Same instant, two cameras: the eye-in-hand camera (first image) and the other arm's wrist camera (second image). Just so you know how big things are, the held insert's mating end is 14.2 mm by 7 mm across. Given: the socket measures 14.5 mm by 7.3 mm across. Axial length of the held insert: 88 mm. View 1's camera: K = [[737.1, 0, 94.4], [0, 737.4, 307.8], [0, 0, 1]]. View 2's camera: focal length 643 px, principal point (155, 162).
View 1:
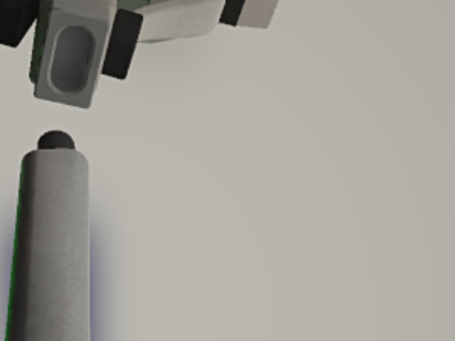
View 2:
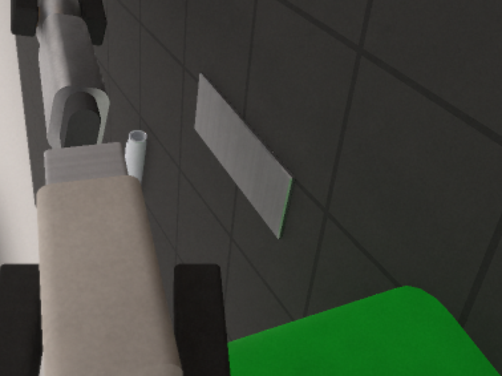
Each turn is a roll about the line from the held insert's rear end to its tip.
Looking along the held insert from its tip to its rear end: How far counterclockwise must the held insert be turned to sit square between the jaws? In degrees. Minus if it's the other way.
0
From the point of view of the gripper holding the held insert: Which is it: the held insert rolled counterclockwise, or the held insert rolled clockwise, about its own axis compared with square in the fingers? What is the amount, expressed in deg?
0°
